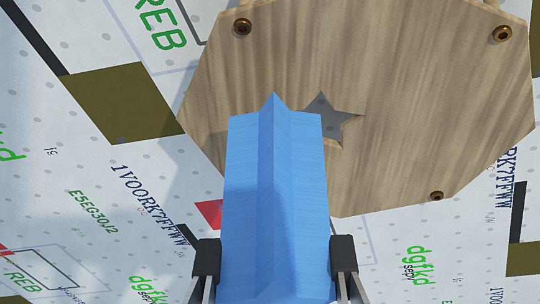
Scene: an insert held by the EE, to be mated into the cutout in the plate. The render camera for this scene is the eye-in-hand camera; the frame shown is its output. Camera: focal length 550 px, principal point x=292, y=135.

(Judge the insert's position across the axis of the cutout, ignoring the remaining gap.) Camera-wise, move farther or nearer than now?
Farther
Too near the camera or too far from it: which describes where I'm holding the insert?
Too near the camera.
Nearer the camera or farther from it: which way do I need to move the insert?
Farther from it.
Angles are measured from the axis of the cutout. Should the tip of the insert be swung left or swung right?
It should be swung right.
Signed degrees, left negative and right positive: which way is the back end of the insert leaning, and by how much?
+2°
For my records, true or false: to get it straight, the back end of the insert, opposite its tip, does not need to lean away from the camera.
False
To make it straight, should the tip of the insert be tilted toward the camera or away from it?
The tip should be tilted 3° toward the camera.
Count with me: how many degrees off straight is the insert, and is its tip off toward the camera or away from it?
3 degrees, away from the camera.
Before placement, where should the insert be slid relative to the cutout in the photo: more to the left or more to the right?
It should be slid more to the right.
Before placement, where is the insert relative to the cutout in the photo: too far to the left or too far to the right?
It's too far to the left.
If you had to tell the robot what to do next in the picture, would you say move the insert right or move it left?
I'd say move it right.
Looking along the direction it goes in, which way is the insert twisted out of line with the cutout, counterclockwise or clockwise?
It's twisted 2° counterclockwise out of line.
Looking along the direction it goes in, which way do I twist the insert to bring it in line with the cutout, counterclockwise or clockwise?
Twist it 2° clockwise.
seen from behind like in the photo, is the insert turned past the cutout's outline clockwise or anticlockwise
anticlockwise
